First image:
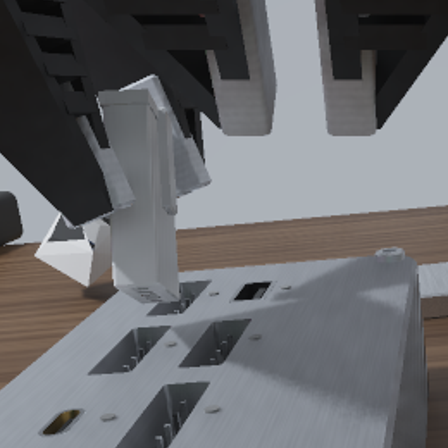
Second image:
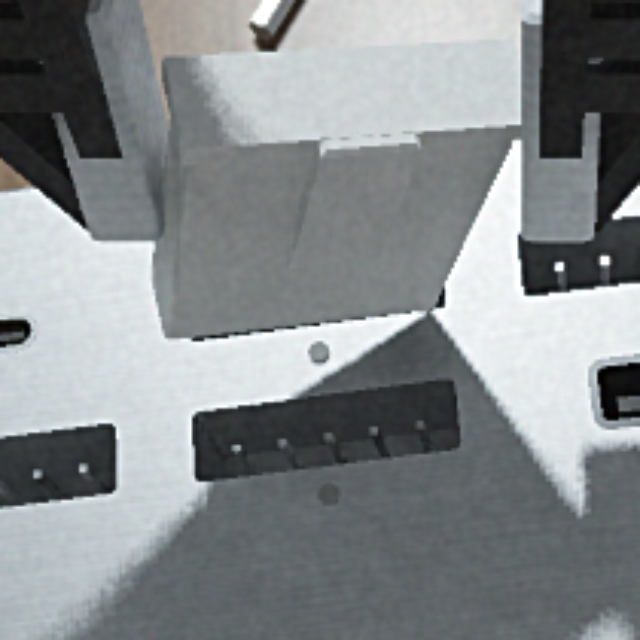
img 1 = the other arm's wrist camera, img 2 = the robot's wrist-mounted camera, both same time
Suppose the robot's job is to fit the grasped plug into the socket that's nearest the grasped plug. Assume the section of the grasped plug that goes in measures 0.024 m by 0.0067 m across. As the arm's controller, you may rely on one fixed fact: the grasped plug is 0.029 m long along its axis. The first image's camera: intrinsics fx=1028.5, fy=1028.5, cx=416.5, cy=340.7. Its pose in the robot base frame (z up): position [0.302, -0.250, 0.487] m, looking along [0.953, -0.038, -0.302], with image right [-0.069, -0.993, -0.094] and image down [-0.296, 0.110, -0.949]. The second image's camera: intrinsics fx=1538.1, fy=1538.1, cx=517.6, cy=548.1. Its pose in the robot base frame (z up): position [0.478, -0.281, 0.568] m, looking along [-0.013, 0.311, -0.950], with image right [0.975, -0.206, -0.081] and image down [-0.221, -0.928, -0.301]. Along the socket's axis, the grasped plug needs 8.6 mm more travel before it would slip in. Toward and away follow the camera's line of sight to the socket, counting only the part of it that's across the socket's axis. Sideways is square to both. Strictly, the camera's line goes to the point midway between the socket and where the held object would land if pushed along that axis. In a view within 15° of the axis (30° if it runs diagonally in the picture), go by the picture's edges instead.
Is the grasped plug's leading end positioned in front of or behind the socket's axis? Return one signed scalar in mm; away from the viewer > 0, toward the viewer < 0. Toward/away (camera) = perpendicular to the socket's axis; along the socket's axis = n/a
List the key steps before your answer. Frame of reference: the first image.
The first image: lower end at (149, 295), socket at (132, 348)
The second image: lower end at (295, 291), socket at (315, 291)
Let g be the gap along the axis, d the offset away from the first image's camera, and s the offset to the right in the first image
s ≈ 4.1 mm
In the first image it looks 7.9 mm out along the axis: 0.96 g + 0.27 d = 7.9
In the second image it looks -1.5 mm across the axis (right is positive): 1.0 d + 0.02 s = -1.5
Solving: g = 8.7 mm, d = -1.6 mm
Answer: -1.6

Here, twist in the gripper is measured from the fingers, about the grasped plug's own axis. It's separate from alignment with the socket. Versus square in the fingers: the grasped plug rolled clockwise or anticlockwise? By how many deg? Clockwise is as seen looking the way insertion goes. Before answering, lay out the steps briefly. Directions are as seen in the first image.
Across its lower end, its midline runs from (127, 296) to (170, 293)
Square in the fingers, that would run from (129, 297) to (169, 293)
So it's rolled about 16° anticlockwise
Answer: 16° anticlockwise

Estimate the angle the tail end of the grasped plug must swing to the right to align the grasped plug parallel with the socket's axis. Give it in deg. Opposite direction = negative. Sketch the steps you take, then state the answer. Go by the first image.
Lower end at (149, 295)
20 mm back along its center line: (141, 170)
If it were straight, that would be at (126, 168)
The difference has a component of 14.9 px to the right
At about 6.6 px/mm, that's 14.9 / 6.6 = 2.3 mm
Its tail end leans asin(2.3 / 20) = 7° that way, so its lower end points to the left
Answer: -7

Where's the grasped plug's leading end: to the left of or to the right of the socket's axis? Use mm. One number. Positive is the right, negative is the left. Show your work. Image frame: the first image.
Lower end at (149, 295), socket at (132, 348)
Gap along the axis ≈ 8.6 mm
Pushed straight in, it lands at (158, 346)
Its miss has a component of 26.4 px to the right
Scale that way ≈ 6.41 px/mm
Offset = 26.4 / 6.41 = 4.1 mm
Answer: 4.1

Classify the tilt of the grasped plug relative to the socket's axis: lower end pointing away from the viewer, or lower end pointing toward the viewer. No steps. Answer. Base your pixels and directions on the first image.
toward

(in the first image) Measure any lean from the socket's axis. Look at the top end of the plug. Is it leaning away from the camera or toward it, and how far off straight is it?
Away from the camera, 20 degrees

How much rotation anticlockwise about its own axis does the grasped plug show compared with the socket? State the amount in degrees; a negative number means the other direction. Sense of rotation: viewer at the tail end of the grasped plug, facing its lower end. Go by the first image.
9

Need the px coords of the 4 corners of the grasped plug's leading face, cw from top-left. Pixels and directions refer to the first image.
(112, 287), (159, 284), (180, 301), (140, 304)

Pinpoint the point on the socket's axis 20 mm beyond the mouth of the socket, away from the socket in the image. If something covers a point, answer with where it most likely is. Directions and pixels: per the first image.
(109, 226)

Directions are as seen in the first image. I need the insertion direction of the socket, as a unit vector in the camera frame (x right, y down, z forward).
[0.09, 0.95, 0.30]

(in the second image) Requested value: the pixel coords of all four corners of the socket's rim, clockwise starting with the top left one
(185, 275), (440, 241), (447, 308), (188, 342)

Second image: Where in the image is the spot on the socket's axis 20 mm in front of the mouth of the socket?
(263, 177)

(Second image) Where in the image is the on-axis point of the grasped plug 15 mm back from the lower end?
(324, 199)

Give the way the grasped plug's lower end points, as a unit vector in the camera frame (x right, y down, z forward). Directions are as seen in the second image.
[-0.28, 0.33, 0.90]

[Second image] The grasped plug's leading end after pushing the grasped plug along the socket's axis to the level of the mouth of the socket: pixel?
(316, 334)

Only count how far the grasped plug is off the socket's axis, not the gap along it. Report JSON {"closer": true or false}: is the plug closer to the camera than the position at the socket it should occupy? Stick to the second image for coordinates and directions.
{"closer": true}

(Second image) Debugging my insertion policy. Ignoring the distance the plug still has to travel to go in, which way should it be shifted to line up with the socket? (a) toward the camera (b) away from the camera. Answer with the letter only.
b
